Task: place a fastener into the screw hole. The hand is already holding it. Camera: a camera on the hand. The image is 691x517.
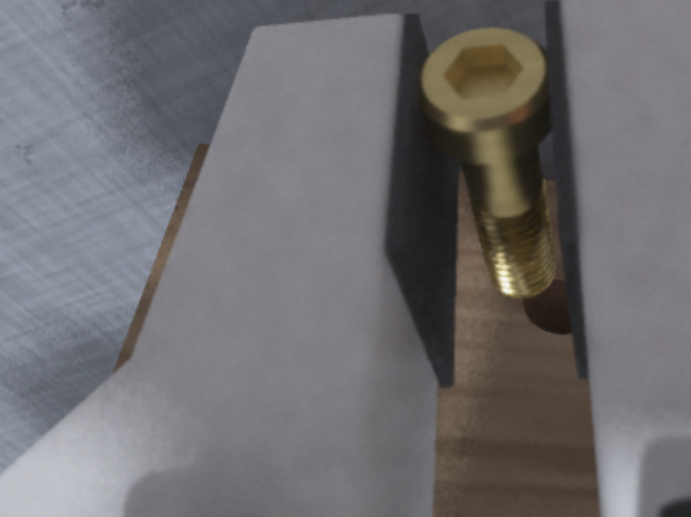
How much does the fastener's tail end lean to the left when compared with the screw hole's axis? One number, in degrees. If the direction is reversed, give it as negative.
13
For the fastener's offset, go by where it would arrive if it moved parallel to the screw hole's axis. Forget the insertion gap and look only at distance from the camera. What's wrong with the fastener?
Too close to the camera.
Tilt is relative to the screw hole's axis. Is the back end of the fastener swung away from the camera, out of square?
No
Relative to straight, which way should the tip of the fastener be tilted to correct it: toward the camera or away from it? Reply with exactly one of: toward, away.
toward
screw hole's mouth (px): (559, 298)
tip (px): (522, 269)
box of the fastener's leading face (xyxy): [489, 241, 555, 299]
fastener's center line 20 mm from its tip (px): (485, 84)
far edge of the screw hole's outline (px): (565, 273)
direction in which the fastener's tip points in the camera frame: [0.12, 0.65, 0.75]
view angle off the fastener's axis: 31°
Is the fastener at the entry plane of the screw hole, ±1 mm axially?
no
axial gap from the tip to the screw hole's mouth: 11.8 mm
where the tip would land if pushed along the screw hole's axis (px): (497, 366)
